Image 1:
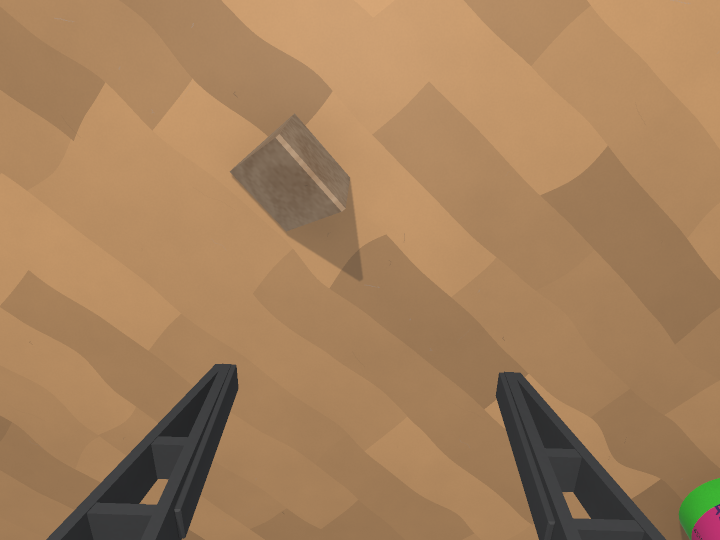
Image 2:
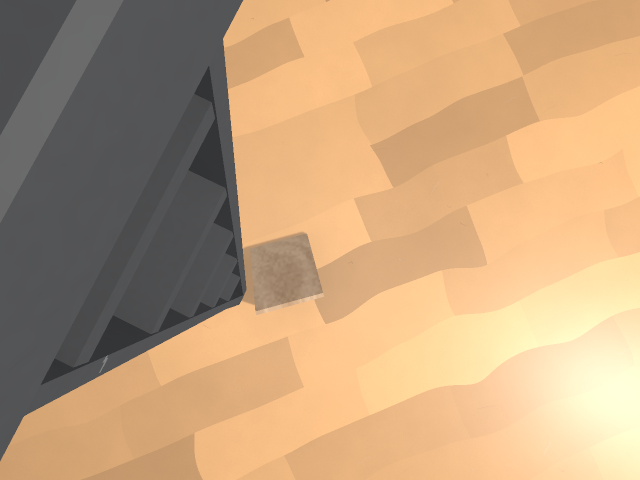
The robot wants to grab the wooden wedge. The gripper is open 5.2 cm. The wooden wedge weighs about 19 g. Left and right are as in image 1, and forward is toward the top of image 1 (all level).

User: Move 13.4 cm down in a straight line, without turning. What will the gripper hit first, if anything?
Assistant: The wooden wedge
